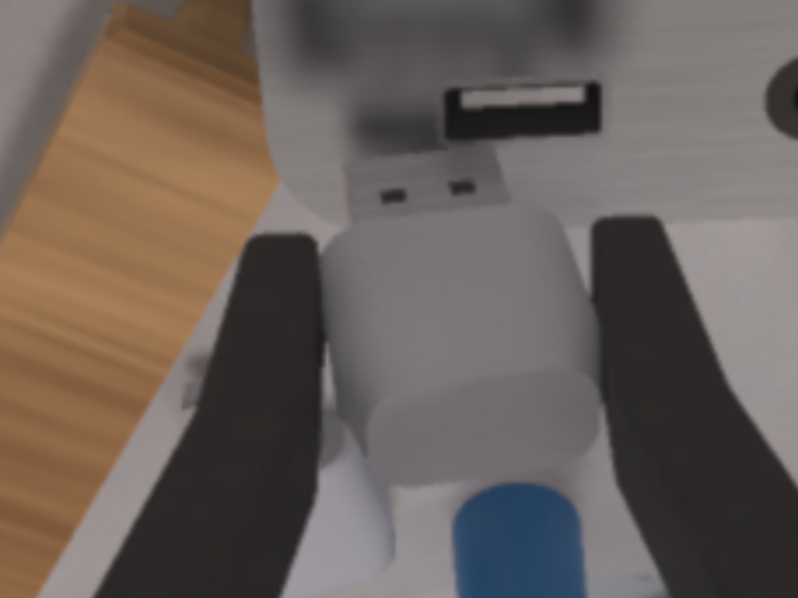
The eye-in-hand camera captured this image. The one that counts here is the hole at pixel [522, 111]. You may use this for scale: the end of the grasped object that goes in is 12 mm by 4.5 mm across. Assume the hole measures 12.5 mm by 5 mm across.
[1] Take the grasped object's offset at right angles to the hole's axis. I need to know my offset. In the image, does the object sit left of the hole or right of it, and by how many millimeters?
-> Left of it, 8.6 mm

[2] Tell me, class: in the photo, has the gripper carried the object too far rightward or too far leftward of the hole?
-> It has carried it too far leftward.

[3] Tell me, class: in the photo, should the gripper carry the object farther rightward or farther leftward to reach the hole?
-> It should carry it farther rightward.

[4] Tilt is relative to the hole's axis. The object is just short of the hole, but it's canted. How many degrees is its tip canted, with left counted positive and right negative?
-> +7°

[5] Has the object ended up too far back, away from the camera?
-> Yes
